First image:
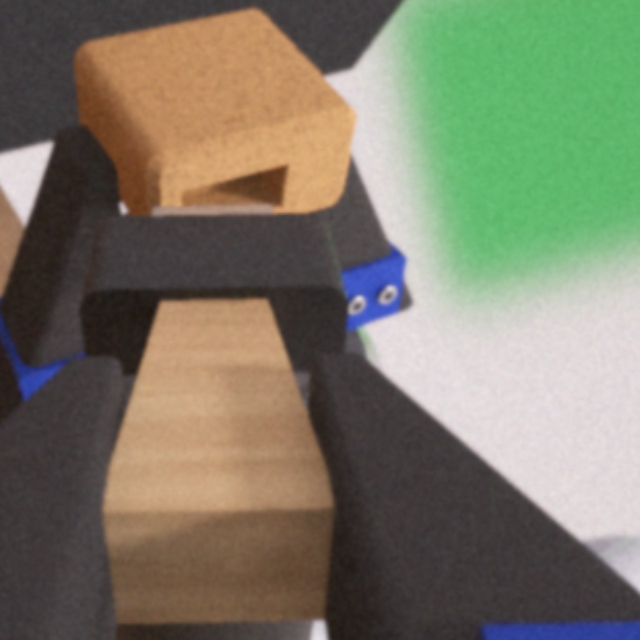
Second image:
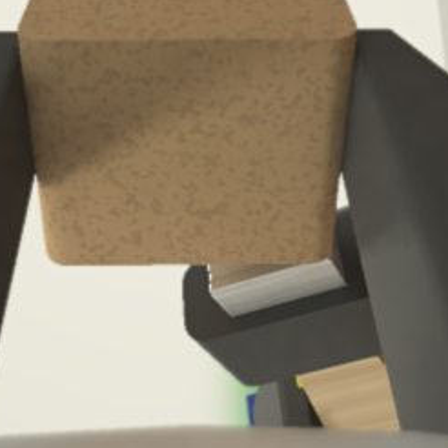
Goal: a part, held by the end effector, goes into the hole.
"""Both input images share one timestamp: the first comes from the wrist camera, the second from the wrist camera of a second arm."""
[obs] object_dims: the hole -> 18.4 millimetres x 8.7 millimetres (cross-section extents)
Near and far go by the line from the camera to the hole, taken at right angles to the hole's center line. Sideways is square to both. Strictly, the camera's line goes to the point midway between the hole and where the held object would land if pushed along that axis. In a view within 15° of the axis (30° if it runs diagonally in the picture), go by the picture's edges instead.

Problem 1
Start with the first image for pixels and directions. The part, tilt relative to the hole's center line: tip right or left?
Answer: right
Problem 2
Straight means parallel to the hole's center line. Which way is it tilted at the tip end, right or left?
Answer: right
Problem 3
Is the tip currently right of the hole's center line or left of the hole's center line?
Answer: left
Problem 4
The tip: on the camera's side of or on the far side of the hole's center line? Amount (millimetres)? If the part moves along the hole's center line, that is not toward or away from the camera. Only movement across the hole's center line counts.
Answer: camera's side, 4.2 mm
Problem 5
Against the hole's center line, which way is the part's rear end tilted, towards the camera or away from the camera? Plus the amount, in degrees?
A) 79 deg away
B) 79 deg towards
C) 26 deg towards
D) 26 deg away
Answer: C
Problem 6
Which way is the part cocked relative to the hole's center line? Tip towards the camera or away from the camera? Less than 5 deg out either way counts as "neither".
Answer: away
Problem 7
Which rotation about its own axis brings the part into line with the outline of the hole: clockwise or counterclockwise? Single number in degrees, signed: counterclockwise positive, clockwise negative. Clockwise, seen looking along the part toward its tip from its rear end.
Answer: 0
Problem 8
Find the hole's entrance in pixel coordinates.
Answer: (233, 201)
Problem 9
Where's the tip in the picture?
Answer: (212, 228)
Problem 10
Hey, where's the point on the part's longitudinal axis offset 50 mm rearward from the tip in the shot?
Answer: (216, 449)
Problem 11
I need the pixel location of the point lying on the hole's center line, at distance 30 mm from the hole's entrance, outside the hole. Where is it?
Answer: (327, 330)
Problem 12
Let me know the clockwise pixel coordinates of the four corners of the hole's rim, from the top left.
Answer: (181, 193), (287, 165), (281, 207), (180, 236)
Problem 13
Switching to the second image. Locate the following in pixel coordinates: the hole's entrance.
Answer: (218, 224)
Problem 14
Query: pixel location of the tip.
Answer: (263, 249)
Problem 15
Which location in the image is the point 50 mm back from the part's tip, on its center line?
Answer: (358, 373)
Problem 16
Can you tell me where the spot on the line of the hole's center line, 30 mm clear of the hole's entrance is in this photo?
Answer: (216, 371)
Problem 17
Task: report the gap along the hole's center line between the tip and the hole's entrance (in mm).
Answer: 5.9 mm
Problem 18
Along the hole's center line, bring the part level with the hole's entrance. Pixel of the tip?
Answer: (265, 217)
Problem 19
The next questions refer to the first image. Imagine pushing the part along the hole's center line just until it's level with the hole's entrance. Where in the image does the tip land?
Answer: (197, 205)
